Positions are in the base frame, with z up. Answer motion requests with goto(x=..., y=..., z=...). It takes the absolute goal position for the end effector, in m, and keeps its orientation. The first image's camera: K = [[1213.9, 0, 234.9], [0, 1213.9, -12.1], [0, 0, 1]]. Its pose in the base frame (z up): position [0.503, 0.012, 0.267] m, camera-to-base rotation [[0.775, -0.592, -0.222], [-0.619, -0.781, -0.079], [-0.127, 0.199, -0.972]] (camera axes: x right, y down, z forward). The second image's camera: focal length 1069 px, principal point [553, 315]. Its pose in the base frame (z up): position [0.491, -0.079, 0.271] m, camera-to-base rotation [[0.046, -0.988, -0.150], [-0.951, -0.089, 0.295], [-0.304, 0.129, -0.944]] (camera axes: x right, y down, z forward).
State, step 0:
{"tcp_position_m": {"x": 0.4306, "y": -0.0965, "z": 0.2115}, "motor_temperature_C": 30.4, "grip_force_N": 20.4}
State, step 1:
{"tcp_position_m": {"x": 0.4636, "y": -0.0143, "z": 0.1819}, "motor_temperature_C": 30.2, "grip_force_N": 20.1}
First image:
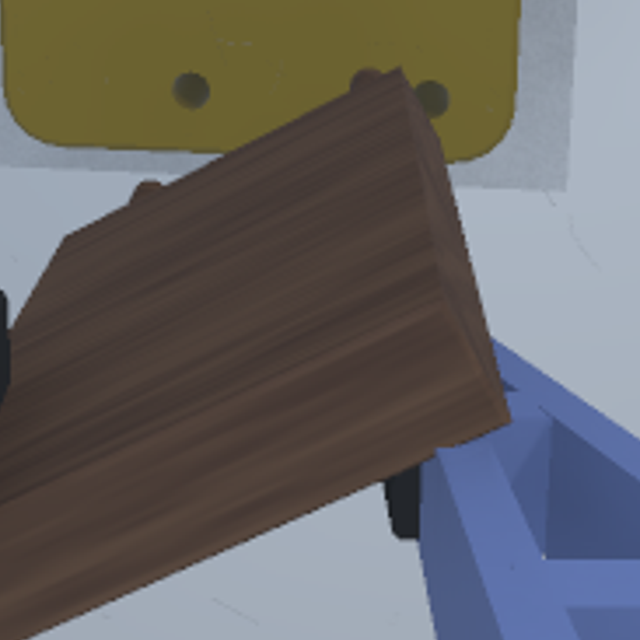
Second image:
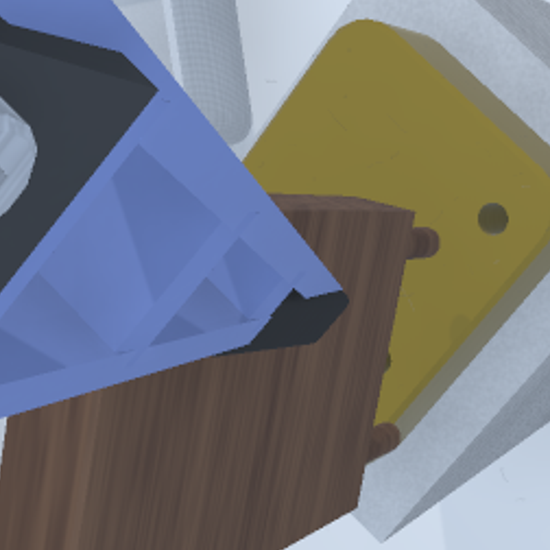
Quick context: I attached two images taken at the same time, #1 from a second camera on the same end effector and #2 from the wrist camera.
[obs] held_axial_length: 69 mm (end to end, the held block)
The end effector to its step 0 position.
goto(x=0.4306, y=-0.0965, z=0.2115)
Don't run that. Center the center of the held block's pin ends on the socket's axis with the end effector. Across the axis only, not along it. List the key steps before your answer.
Now at {"x": 0.4636, "y": -0.0143, "z": 0.1819}
Move by {"x": 0.0064, "y": -0.0005, "z": 0.0000}
x: 0.4636 + 0.0064 = 0.4700
y: -0.0143 - 0.0005 = -0.0148
z: 0.1819 + 0.0000 = 0.1819
=> goto(x=0.4700, y=-0.0148, z=0.1819)
